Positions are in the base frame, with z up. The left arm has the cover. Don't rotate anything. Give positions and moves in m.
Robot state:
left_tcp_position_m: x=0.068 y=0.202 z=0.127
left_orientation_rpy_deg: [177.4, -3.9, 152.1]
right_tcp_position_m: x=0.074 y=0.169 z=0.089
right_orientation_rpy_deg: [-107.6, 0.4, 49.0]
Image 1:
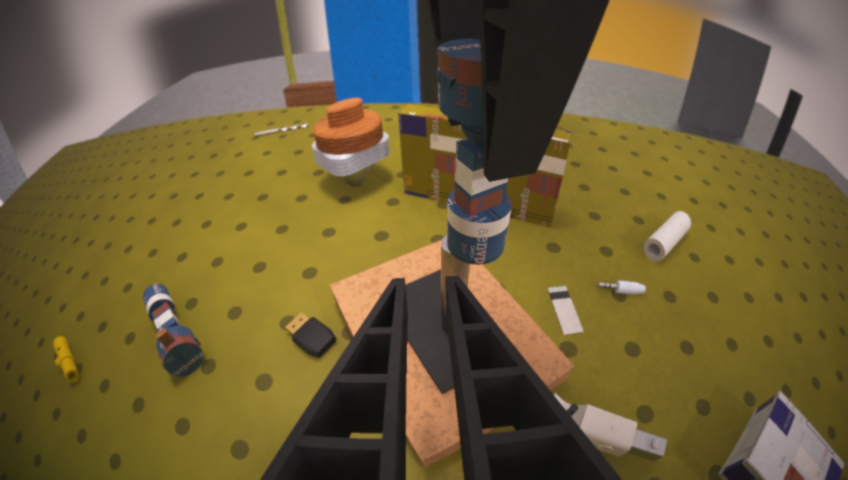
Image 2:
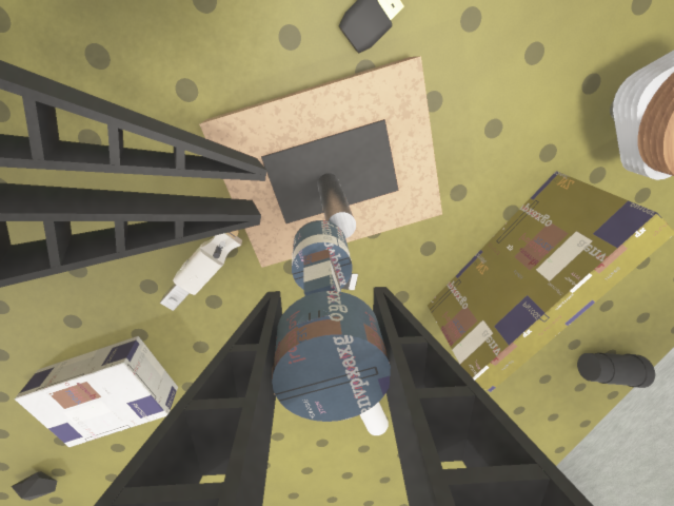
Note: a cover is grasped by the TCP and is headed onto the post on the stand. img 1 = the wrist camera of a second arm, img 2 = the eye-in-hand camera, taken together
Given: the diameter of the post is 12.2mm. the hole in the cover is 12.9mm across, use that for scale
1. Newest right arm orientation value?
[-107.6, 0.4, 49.0]
